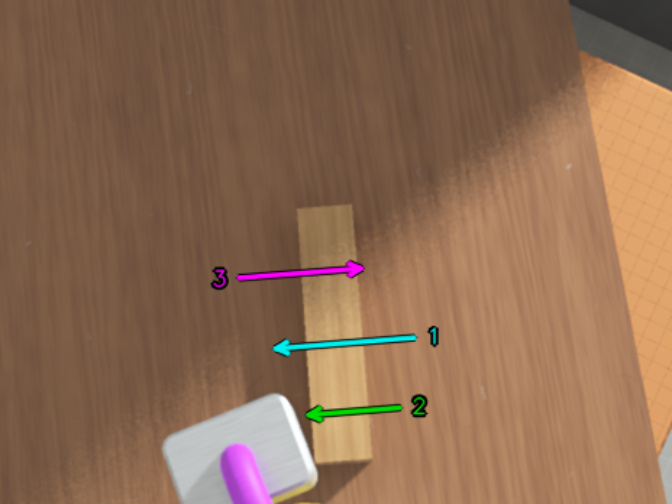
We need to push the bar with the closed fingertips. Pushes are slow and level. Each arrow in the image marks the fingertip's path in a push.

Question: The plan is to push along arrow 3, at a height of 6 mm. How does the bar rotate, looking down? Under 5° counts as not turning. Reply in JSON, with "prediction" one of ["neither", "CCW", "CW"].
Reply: {"prediction": "CW"}
